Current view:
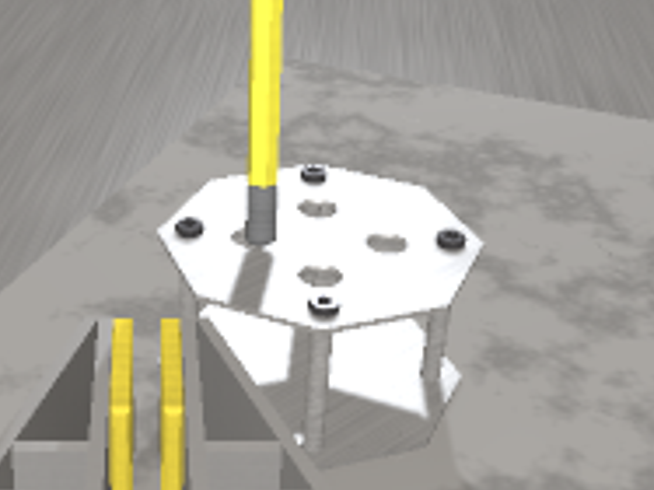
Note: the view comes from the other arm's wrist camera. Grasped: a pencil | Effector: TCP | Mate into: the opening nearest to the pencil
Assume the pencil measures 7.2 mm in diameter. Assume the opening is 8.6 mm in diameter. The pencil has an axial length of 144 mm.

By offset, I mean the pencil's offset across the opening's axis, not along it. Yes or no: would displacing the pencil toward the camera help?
No

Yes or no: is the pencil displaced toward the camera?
Yes

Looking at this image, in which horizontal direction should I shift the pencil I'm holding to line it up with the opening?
To the left.

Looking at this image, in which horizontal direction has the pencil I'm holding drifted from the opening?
To the right.

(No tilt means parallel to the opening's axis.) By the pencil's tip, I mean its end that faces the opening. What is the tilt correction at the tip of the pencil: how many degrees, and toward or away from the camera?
11.7° away from the camera
